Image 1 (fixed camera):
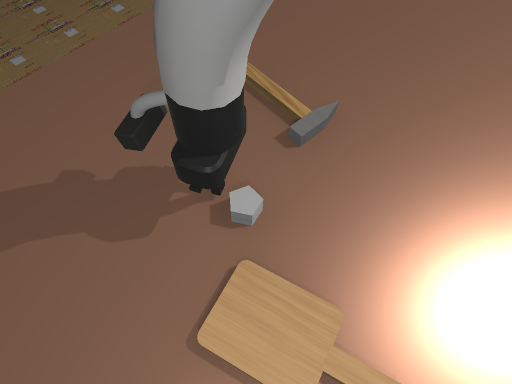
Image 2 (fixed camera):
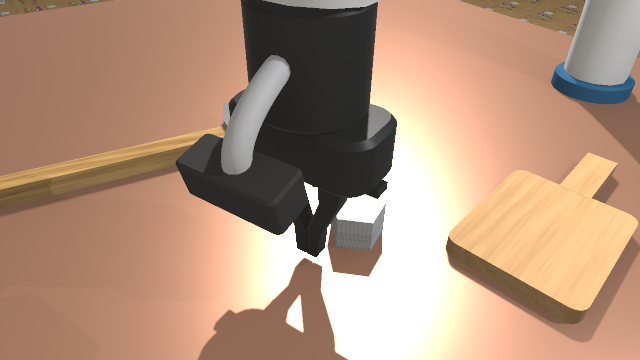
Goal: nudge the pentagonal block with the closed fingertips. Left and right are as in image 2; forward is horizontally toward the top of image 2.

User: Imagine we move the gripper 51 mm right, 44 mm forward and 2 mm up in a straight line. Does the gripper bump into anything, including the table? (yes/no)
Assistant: yes
